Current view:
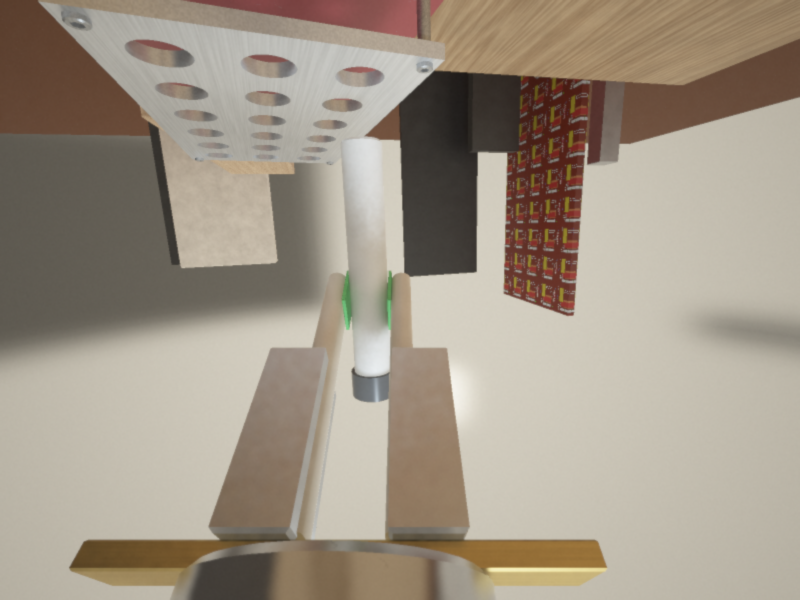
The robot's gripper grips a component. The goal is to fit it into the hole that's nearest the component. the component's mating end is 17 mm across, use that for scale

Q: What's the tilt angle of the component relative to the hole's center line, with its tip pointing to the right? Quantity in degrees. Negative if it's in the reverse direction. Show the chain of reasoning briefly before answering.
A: Tip at (361, 141)
50 mm back along its center line: (367, 262)
If it were straight, that would be at (367, 262)
The difference has a component of 0.0 px to the right
At about 2.28 px/mm, that's 0.0 / 2.28 = 0.0 mm
Its rear end leans asin(0.0 / 50) = 0° that way
=> 0
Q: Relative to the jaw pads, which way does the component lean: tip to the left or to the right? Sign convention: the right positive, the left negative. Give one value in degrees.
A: -2
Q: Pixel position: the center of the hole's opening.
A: (360, 77)
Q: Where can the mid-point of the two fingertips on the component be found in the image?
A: (370, 285)
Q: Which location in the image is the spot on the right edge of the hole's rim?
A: (384, 77)
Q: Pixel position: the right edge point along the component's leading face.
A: (379, 140)
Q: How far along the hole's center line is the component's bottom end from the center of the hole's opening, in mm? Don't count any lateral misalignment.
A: 23.4 mm
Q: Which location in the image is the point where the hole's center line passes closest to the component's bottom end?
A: (363, 140)
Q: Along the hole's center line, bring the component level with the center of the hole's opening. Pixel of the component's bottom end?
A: (357, 78)
